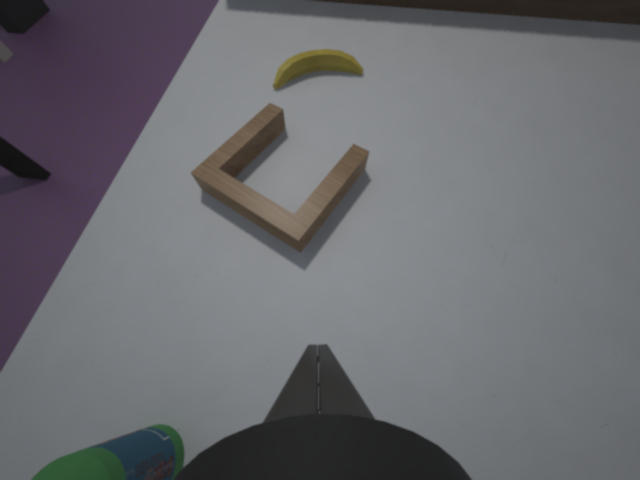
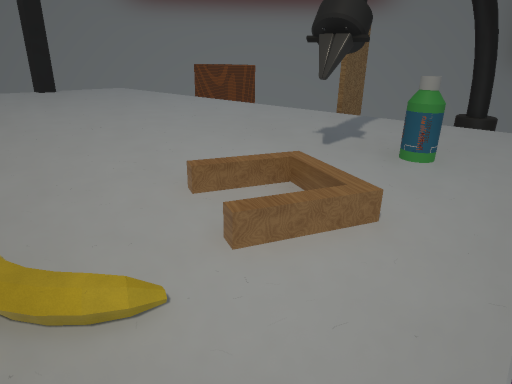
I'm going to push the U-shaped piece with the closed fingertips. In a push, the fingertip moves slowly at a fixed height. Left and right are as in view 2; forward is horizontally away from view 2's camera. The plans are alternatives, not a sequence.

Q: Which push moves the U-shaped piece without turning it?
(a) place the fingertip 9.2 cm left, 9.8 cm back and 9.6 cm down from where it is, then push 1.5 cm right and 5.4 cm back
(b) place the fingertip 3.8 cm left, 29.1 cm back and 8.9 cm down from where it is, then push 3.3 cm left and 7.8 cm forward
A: (a)

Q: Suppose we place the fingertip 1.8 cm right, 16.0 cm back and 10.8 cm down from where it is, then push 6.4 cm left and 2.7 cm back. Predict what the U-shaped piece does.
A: It slides along with almost no turn.

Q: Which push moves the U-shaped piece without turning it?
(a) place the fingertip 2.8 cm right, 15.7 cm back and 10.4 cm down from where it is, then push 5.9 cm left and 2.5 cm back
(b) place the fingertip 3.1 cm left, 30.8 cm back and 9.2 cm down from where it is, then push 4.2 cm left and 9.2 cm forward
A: (a)

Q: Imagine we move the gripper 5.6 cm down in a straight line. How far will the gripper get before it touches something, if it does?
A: All the way

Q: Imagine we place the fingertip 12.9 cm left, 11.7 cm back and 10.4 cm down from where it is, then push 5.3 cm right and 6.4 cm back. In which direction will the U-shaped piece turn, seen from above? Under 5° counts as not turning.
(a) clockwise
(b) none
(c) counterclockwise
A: b

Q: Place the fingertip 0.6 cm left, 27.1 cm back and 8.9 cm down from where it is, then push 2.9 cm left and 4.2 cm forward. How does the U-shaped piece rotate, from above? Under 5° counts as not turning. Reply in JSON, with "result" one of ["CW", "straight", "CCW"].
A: {"result": "straight"}

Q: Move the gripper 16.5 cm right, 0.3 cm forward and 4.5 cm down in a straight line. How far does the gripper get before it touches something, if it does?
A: About 12.9 cm

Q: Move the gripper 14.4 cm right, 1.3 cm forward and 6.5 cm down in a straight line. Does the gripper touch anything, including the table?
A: Yes

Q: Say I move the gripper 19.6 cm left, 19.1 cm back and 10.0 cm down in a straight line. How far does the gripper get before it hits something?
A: About 24.1 cm
